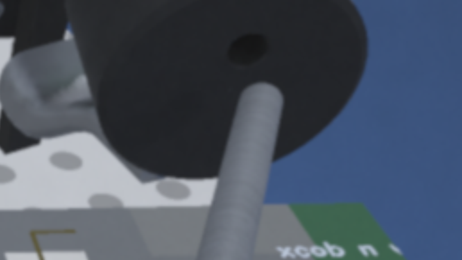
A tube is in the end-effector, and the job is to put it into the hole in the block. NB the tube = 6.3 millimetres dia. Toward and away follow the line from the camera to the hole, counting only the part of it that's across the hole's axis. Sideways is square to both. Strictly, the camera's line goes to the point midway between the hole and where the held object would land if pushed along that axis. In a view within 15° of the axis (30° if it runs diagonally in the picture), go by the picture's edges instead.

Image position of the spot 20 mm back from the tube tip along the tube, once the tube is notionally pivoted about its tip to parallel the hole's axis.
x=301, y=187
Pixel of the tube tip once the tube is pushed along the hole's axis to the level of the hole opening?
x=239, y=56
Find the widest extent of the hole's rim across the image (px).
44
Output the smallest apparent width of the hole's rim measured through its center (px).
30
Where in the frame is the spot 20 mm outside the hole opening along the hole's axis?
x=285, y=128
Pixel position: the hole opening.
x=248, y=51
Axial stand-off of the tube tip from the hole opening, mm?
12.1 mm
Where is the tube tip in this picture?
x=260, y=102
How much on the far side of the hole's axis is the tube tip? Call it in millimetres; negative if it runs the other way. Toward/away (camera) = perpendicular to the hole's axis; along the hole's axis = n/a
0.3
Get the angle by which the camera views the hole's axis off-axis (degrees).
41
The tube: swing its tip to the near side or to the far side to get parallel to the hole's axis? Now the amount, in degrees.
24° to the near side
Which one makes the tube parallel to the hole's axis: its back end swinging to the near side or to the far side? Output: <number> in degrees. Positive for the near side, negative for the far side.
-24
